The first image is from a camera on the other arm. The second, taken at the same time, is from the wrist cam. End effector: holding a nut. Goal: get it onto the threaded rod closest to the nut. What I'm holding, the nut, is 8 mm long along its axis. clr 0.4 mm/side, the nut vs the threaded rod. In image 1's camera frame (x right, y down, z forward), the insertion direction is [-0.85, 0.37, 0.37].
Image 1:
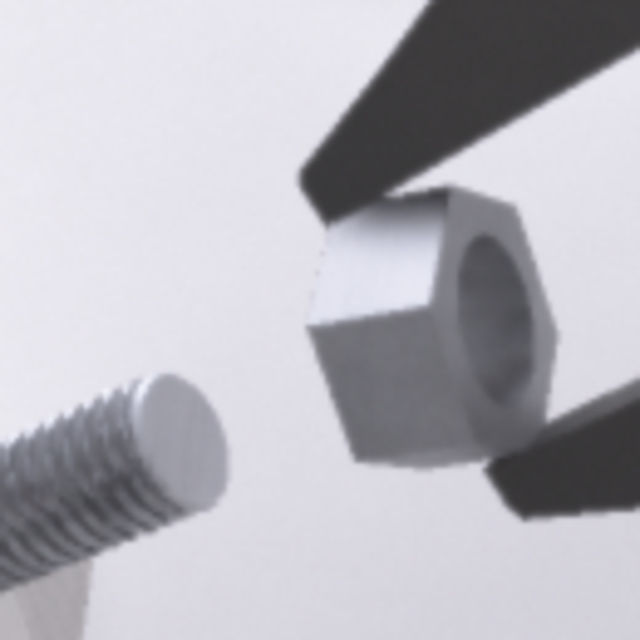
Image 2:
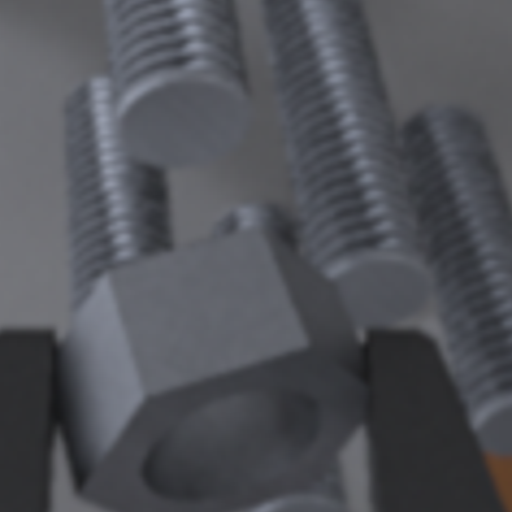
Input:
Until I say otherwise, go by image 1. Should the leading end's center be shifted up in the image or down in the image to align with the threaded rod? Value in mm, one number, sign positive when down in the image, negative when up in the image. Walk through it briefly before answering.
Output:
Leading end at (377, 341), threaded rod at (186, 439)
Gap along the axis ≈ 15.9 mm
Pushed straight on, it lands at (181, 424)
Its miss has a component of 15.3 px up in the image
Scale that way ≈ 15.2 px/mm
Offset = 15.3 / 15.2 = 1.0 mm
So: 1.0
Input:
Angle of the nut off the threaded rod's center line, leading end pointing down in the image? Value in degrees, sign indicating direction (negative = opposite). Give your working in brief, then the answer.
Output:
Leading end at (377, 341)
10 mm back along its center line: (518, 316)
If it were straight, that would be at (508, 285)
The difference has a component of 32.6 px down in the image
At about 16.15 px/mm, that's 32.6 / 16.15 = 2.0 mm
Its back end leans asin(2.0 / 10) = 12° that way, so its leading end points up in the image
So: -12
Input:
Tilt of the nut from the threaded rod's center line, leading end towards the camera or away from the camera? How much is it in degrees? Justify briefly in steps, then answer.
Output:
If it were straight, the nut would be seen about 61° from end-on
It's seen about 62° from end-on
Its back end leans 62 - 61 = 1° away from the camera, so its leading end points towards the camera
So: 1 degree towards
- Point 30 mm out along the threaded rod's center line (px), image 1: (569, 277)
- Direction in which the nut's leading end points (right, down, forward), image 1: [-0.92, 0.17, 0.36]
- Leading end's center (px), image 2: (190, 320)
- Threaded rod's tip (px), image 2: (183, 125)
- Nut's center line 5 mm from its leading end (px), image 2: (215, 392)
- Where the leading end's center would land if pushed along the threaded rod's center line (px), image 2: (170, 123)
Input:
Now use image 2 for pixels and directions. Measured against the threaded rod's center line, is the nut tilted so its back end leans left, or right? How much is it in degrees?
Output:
11 degrees right
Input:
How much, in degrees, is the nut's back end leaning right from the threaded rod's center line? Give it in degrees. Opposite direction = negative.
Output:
11
